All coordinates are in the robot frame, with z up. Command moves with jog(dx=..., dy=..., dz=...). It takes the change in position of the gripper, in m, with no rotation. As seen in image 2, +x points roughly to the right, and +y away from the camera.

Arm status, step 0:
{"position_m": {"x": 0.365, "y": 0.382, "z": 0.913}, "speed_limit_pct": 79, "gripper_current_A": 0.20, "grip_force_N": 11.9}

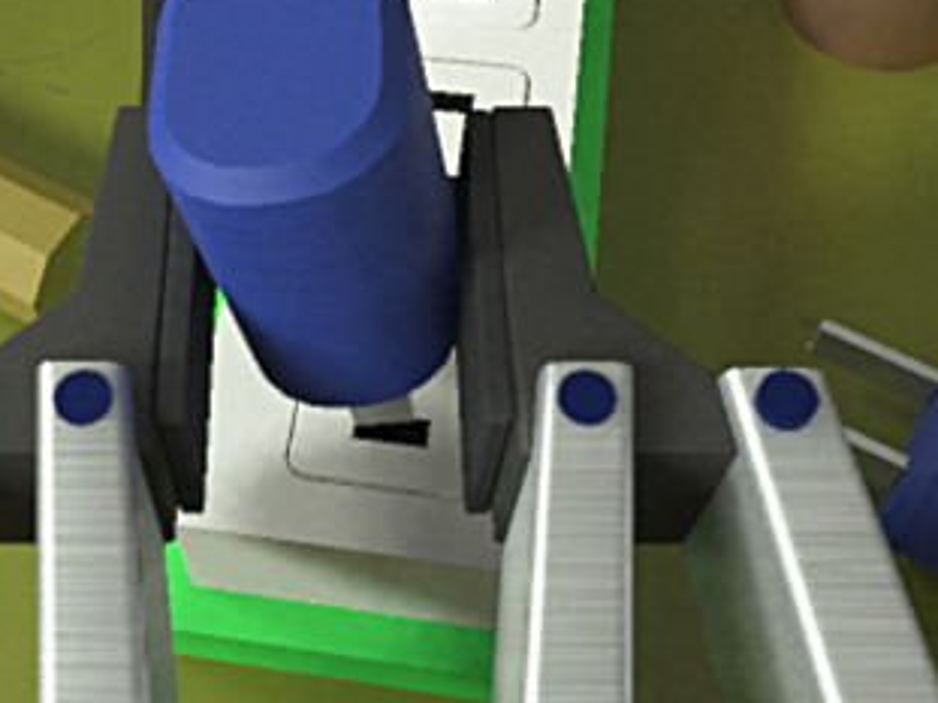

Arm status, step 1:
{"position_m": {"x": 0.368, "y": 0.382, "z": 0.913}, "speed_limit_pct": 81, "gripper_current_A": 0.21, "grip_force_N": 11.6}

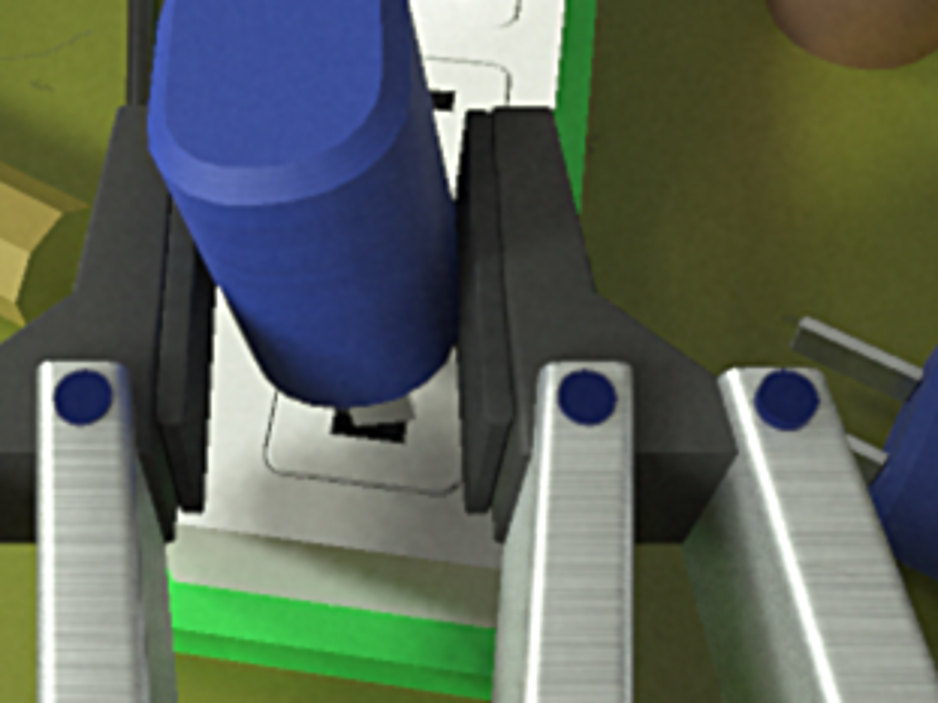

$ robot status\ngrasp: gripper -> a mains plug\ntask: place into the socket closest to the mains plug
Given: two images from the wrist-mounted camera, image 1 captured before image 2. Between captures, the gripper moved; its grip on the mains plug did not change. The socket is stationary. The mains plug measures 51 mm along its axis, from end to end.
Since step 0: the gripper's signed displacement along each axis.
{"x": 0.003, "y": 0.000, "z": 0.000}
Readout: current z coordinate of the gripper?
0.913 m
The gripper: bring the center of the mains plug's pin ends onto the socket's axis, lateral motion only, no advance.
jog(dx=-0.001, dy=0.002, dz=0.000)
